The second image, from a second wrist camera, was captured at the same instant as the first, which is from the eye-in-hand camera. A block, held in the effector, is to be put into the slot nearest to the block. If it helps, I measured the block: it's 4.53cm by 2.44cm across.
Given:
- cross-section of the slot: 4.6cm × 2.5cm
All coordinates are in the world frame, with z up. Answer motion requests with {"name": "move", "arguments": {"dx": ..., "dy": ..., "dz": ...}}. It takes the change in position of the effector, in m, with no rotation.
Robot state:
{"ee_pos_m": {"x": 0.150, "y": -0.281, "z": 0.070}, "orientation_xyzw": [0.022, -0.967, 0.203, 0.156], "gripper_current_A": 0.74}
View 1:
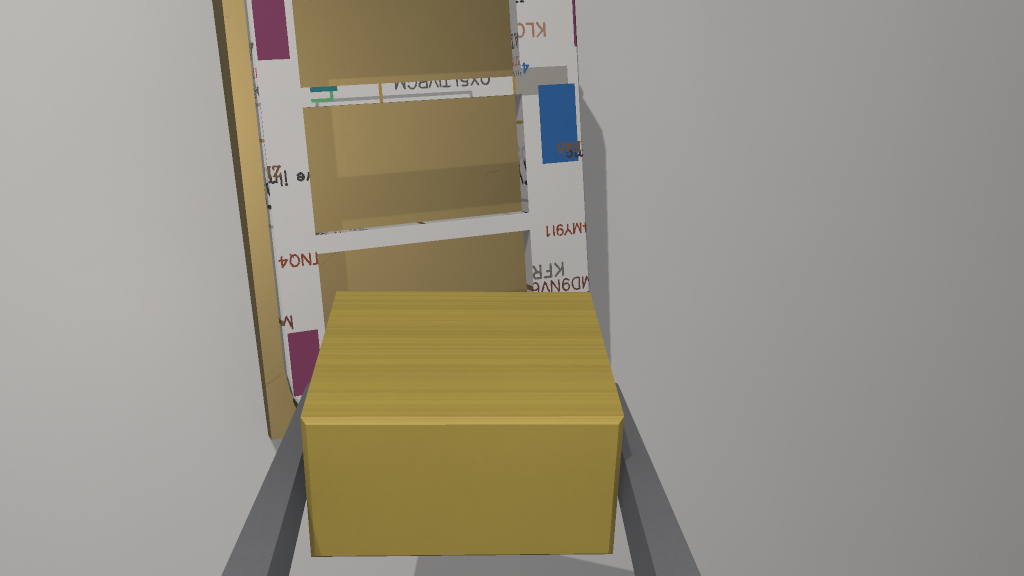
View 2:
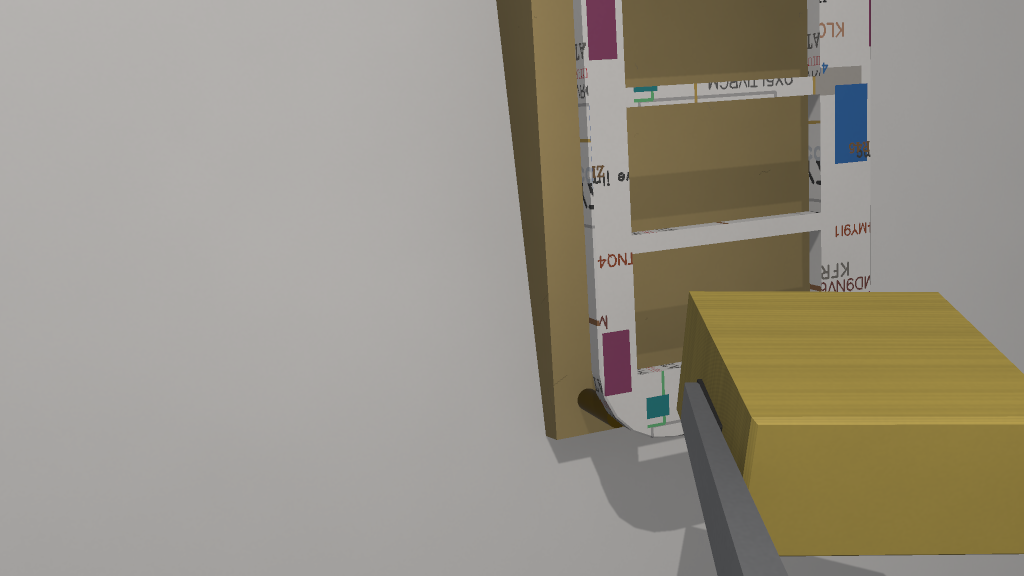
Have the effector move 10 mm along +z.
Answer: {"name": "move", "arguments": {"dx": 0.000, "dy": 0.000, "dz": 0.010}}

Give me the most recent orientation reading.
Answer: [0.022, -0.967, 0.203, 0.156]
